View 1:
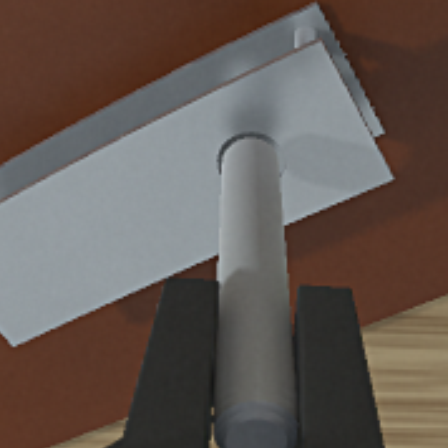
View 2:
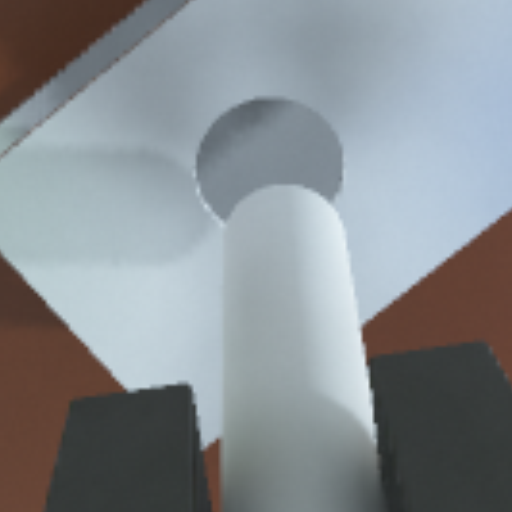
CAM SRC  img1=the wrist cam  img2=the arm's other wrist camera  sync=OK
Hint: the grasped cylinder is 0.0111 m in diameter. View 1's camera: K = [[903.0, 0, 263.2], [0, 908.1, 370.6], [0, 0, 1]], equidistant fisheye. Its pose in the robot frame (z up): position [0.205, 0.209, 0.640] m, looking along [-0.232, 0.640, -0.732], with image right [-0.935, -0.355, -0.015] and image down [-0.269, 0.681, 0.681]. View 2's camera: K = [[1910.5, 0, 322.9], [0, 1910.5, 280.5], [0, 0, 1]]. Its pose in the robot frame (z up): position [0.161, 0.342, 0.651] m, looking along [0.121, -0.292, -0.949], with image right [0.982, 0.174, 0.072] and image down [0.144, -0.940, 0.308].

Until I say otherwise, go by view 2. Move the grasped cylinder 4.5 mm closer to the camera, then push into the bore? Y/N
No. Tilt the grasped cylinder's back end 2 degrees right and 3 degrees closer to the camera, pivoting on its tip. Then make that move, and slide it straight in.
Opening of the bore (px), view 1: [251, 162]
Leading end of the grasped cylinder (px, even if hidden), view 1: [250, 159]
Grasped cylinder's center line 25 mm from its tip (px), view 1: [251, 224]
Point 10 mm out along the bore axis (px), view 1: [250, 187]
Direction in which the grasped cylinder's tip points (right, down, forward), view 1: [-0.02, -0.64, 0.77]
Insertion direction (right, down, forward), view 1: [0.01, -0.68, 0.73]
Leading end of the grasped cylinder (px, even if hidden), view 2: [283, 236]
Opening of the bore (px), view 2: [270, 171]
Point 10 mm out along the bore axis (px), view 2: [275, 199]
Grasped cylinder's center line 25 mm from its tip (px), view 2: [291, 343]
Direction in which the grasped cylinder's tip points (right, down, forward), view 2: [-0.05, -0.36, 0.93]
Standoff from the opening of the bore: 6.8 mm
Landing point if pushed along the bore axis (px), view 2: [279, 215]
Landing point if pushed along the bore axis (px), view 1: [251, 143]
